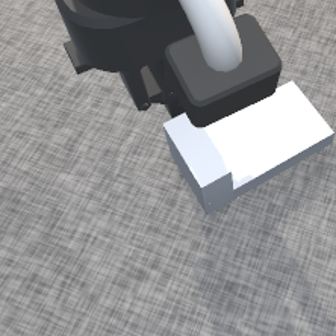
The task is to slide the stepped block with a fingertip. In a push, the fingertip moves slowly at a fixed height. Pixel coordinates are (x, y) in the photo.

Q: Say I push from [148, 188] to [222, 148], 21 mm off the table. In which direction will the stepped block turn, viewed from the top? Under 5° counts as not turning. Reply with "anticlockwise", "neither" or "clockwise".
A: neither
